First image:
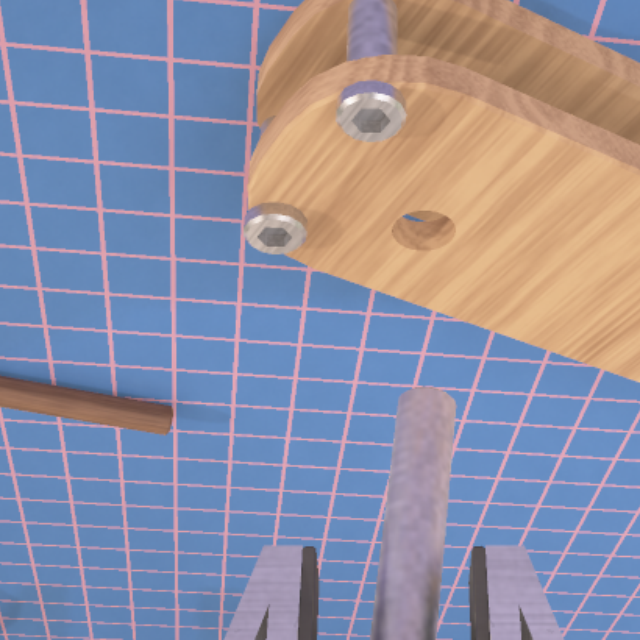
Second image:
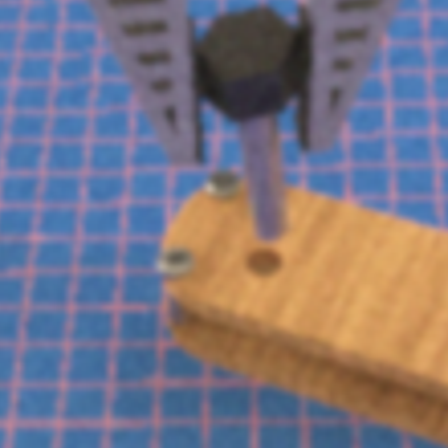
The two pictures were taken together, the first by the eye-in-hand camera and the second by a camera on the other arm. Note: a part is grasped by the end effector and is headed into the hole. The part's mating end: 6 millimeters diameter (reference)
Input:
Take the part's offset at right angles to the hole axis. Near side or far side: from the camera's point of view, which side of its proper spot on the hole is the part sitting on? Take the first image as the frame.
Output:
Far side

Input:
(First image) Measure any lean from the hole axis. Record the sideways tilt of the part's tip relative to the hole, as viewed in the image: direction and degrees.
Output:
Right, 6°
